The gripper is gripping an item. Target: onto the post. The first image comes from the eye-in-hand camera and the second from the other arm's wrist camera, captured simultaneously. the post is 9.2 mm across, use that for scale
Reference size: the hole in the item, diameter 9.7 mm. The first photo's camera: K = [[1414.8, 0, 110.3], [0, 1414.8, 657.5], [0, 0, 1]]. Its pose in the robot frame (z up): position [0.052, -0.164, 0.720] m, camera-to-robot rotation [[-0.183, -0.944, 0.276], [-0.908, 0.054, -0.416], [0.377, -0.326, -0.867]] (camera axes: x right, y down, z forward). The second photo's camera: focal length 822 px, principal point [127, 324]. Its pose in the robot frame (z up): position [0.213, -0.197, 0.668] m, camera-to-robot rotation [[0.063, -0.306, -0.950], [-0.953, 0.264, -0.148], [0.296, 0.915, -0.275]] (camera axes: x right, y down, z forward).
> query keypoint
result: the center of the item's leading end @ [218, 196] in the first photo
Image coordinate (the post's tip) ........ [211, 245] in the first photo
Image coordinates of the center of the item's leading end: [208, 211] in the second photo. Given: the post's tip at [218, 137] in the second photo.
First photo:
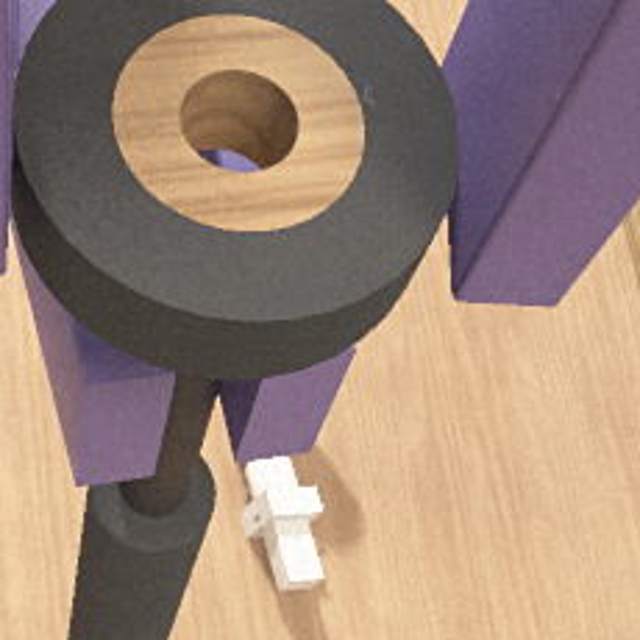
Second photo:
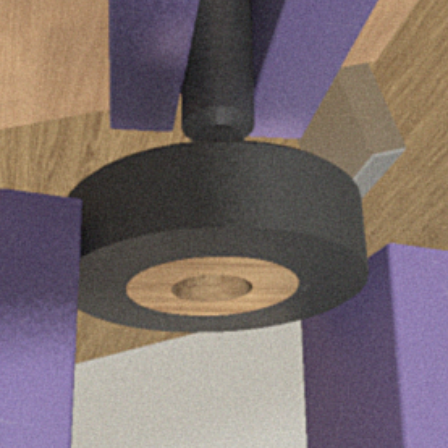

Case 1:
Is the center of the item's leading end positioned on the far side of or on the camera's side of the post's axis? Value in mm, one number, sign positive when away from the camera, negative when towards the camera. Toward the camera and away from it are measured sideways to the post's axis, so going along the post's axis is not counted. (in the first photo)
-1.6
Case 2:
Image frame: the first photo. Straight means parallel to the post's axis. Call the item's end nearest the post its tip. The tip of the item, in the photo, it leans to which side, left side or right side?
left
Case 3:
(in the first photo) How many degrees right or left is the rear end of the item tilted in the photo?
2° right.
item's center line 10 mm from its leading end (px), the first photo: [239, 121]
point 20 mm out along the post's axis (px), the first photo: [245, 101]
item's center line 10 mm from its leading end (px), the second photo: [211, 288]
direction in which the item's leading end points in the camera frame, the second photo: [0.00, -0.95, 0.30]
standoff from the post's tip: 9.5 mm
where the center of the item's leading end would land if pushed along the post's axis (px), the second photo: [208, 142]
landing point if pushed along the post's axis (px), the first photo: [203, 258]
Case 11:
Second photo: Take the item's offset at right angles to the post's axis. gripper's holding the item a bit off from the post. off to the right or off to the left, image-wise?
to the left
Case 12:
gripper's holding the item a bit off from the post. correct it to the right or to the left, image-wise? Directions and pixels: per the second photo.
to the right
